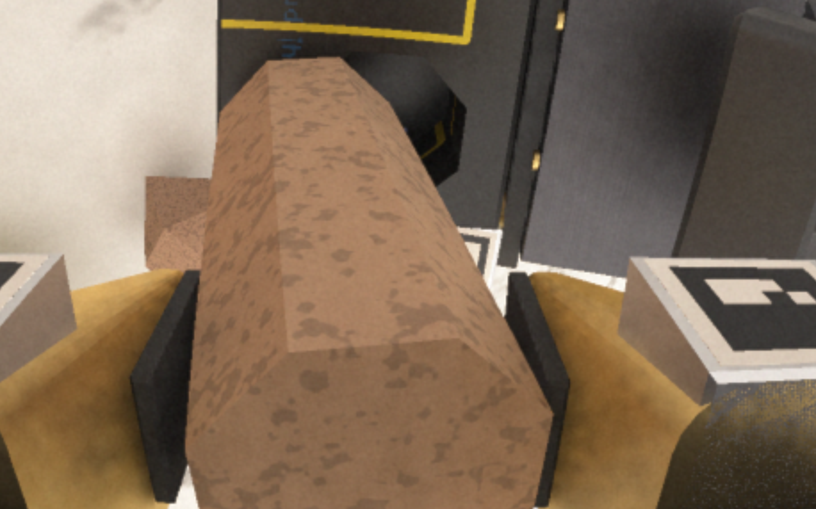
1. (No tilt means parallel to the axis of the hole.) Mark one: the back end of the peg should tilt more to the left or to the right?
left
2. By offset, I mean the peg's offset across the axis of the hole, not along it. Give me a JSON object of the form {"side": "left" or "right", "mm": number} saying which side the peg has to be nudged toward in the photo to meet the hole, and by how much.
{"side": "right", "mm": 14.6}
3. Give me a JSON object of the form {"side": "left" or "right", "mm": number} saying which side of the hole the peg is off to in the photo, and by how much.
{"side": "left", "mm": 14.6}
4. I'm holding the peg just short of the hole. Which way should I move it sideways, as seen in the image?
Right.
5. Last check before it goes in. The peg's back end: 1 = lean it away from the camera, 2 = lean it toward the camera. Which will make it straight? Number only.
1
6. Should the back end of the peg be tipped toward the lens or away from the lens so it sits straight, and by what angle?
Away from the lens, 1.8°
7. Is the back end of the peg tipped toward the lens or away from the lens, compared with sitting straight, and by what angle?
Toward the lens, 1.8°
